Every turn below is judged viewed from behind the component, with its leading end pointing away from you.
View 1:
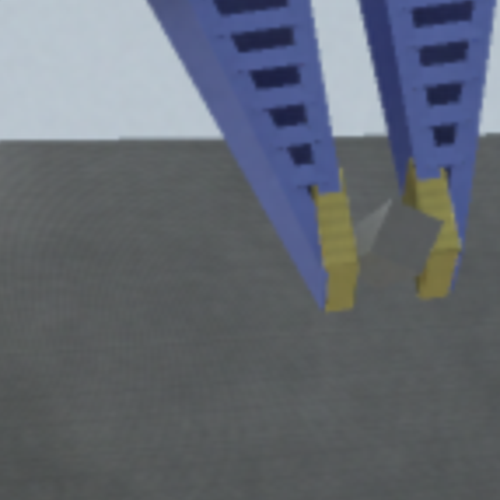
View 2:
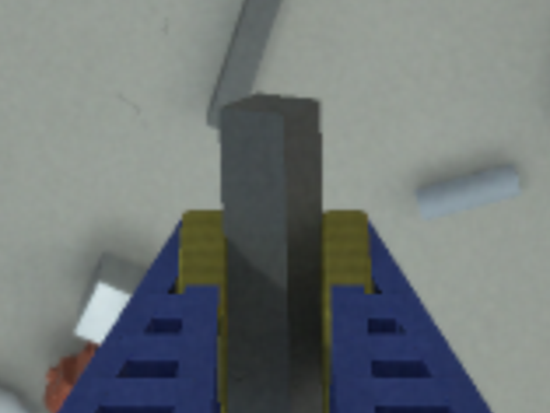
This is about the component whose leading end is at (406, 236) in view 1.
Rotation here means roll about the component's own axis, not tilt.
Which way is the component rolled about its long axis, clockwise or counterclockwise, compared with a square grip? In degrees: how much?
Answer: 31 degrees counterclockwise

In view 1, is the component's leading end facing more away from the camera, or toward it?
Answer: Toward

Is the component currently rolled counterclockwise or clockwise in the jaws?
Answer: Counterclockwise
